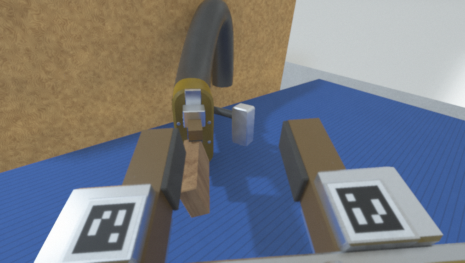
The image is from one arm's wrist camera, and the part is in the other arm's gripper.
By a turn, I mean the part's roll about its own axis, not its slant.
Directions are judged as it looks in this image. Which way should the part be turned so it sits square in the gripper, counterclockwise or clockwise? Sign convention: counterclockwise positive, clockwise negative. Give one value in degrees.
-17
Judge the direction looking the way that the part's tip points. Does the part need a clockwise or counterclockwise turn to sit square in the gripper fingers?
Counterclockwise
